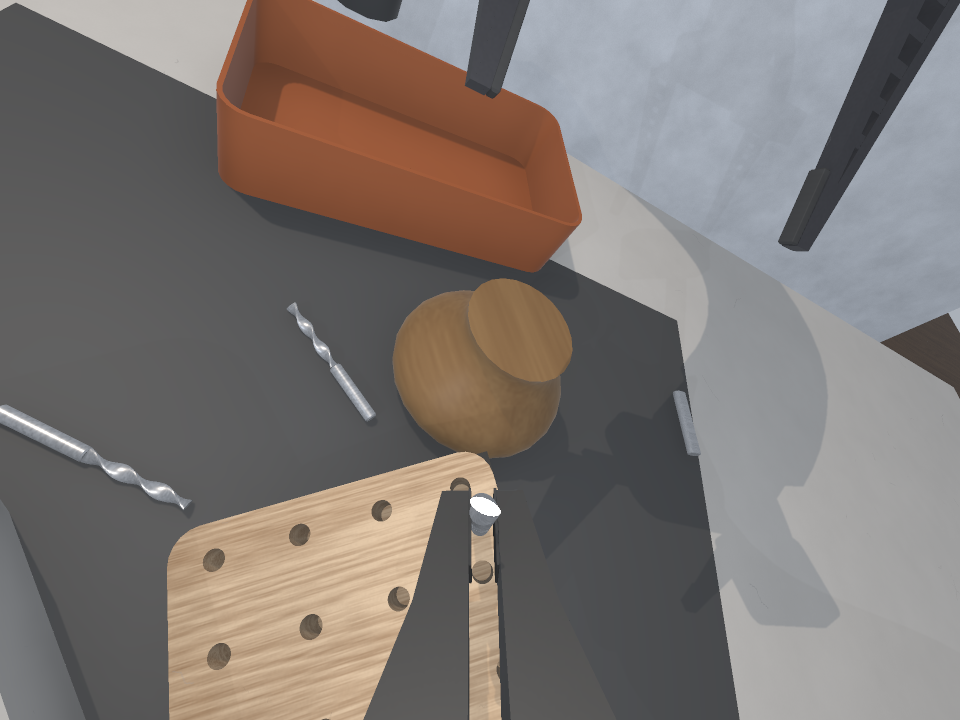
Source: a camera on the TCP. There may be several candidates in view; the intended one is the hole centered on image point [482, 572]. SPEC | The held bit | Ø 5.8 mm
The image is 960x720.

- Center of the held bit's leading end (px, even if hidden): (480,526)
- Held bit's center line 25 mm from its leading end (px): (481,521)
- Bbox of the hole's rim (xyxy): [471, 560, 493, 584]
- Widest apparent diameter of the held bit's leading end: 15 px
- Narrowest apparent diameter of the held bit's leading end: 14 px
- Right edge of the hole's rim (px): (493,572)
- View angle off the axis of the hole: 3°
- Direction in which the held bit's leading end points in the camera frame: [-0.01, 0.39, 0.92]
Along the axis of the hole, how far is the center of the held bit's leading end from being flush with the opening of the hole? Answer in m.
Unclear from nearly end-on: about 0.0000 to 0.0050 m. A look from the side would help.
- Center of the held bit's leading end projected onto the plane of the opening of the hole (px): (479,526)
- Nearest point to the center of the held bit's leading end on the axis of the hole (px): (482,572)
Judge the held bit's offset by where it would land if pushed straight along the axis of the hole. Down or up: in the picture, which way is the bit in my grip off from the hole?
up
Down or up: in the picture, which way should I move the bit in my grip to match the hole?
down
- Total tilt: 0°
